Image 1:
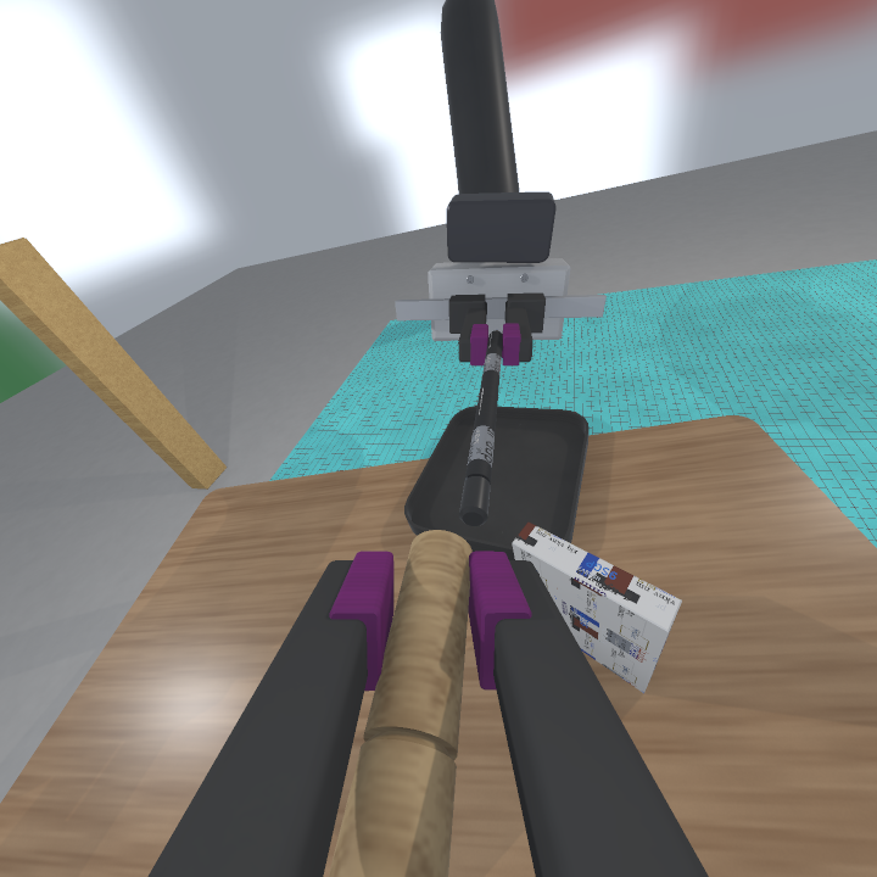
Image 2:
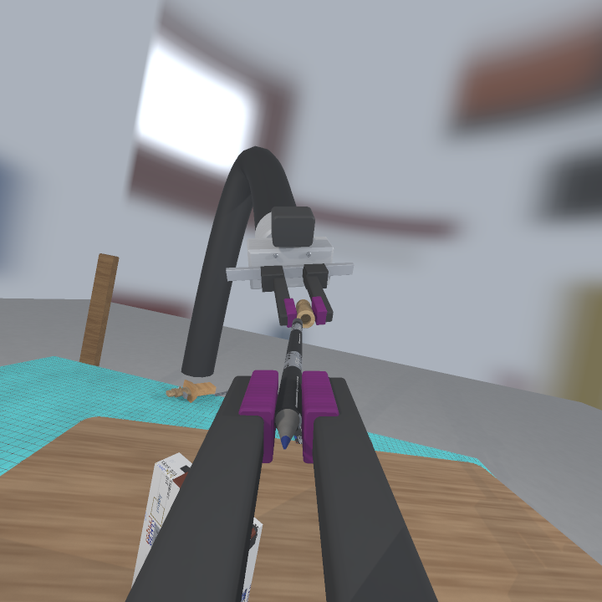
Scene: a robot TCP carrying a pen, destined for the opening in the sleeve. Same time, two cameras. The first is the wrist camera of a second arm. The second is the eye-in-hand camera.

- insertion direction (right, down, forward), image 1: [-0.14, 0.55, -0.82]
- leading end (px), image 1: x=472, y=519
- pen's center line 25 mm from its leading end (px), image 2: x=296, y=330
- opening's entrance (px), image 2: x=305, y=319
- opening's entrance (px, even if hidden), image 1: x=441, y=550
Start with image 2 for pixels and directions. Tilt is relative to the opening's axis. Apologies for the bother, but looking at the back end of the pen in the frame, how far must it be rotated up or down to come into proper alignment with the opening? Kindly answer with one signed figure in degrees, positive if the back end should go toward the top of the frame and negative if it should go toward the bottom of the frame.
-3°
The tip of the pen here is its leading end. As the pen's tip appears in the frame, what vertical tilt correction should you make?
Tip tilted up
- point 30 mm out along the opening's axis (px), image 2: x=308, y=330
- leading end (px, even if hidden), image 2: x=297, y=322
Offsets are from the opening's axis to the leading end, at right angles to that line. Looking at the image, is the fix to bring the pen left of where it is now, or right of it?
The fix is to bring it right.
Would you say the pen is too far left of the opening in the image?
Yes
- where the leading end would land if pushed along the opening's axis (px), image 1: x=470, y=552
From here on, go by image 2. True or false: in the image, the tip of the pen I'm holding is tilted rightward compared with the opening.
True
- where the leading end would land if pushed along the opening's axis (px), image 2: x=297, y=319
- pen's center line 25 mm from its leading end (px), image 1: x=480, y=456
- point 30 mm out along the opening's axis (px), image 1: x=454, y=469
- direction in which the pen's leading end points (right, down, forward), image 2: [0.01, -0.12, 0.99]
